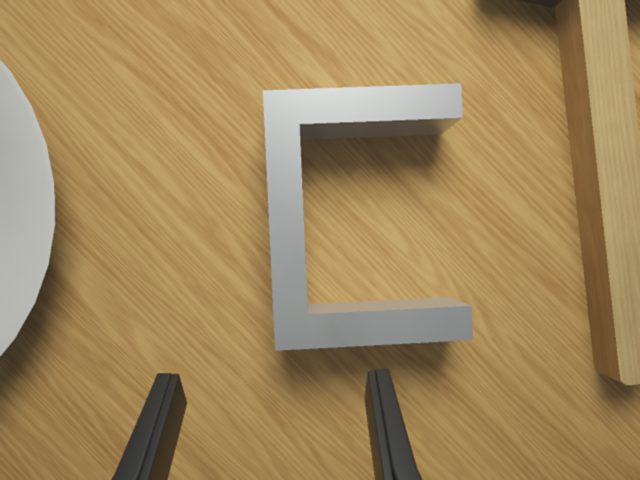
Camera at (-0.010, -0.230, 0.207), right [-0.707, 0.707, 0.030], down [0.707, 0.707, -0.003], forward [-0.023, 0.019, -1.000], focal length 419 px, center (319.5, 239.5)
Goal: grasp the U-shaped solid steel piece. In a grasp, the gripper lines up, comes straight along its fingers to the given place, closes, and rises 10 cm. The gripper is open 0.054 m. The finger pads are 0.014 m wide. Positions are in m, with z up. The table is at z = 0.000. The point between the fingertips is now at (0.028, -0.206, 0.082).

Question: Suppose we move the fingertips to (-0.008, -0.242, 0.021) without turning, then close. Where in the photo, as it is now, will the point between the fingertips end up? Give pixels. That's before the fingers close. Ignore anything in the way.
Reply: (285, 224)

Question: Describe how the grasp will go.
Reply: It's held firmly, and lifts cleanly.

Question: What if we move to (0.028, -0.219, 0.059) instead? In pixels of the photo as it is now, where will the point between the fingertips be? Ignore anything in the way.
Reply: (254, 338)

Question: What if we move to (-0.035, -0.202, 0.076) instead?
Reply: (425, 247)

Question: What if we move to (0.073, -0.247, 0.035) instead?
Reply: (132, 356)

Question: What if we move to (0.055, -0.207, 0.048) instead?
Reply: (229, 404)
